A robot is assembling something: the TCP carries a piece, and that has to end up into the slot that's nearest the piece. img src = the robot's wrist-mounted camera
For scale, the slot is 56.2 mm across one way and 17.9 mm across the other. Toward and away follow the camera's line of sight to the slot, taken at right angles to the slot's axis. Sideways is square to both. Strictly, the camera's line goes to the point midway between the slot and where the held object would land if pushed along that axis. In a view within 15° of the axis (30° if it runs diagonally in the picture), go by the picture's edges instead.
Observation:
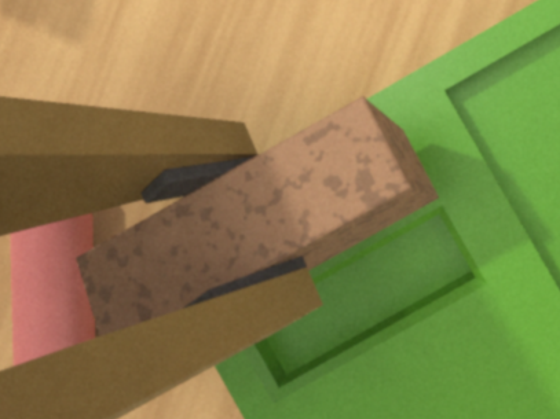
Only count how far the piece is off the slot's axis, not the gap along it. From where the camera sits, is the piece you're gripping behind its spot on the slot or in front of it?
In front
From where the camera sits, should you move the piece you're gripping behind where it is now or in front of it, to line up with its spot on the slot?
Behind
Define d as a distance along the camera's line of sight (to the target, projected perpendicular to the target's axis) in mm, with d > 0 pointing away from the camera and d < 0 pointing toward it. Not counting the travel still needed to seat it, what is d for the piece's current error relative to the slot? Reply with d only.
-15
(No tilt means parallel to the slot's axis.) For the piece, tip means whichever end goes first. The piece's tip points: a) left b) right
b
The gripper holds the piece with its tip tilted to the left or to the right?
The tip is tilted to the right.
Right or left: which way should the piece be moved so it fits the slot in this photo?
right
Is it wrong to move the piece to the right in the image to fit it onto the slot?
No
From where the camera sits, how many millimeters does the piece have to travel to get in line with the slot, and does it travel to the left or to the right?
19 mm, to the right
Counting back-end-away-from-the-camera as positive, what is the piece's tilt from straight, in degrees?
-8.6 degrees
